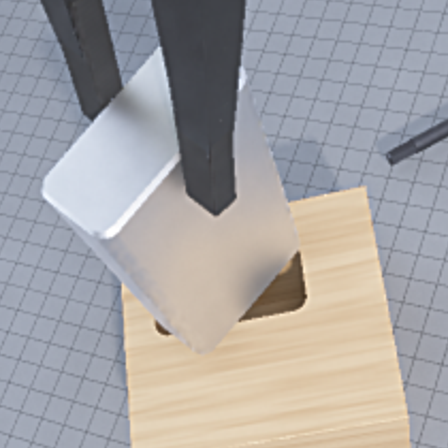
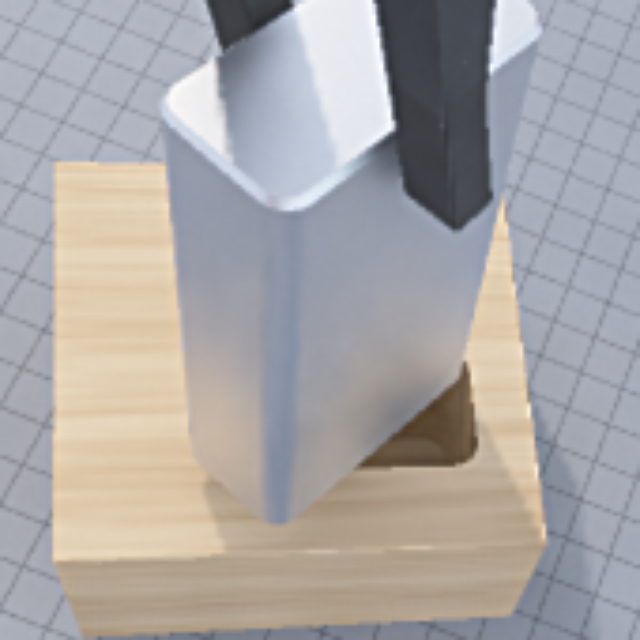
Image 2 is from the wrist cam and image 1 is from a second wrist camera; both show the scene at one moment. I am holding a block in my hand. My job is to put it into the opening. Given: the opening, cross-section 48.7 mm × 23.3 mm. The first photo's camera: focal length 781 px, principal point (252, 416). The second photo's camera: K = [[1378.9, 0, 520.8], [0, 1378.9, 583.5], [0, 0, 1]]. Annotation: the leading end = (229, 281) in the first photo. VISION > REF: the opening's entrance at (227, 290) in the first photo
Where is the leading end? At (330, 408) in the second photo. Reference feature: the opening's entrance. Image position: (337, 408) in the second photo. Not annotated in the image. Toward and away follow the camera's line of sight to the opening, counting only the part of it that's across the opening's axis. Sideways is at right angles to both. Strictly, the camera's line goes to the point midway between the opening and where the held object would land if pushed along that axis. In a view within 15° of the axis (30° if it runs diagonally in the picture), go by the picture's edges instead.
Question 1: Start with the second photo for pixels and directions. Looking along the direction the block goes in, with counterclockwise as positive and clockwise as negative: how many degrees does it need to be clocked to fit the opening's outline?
-42°
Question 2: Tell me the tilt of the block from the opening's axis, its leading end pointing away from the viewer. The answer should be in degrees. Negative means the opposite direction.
-4
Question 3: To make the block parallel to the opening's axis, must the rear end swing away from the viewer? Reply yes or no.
no
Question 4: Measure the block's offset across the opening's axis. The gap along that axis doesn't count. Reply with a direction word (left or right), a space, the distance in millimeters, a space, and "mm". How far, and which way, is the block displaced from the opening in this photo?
left 1.2 mm
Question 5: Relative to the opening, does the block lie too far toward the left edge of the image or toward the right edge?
It lies too far toward the left edge.
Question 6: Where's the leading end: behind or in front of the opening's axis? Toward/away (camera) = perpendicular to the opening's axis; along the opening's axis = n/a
in front
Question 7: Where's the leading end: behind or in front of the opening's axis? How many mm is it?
1.6 mm in front
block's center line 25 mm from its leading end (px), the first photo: (208, 245)
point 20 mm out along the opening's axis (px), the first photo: (211, 258)
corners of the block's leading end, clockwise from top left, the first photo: (252, 207), (302, 243), (205, 357), (157, 318)
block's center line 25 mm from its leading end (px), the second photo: (337, 324)
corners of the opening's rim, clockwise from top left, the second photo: (192, 351), (467, 348), (480, 465), (197, 473)
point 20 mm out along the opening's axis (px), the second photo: (343, 351)
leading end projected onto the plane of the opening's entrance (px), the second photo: (329, 415)
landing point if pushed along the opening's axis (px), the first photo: (231, 285)
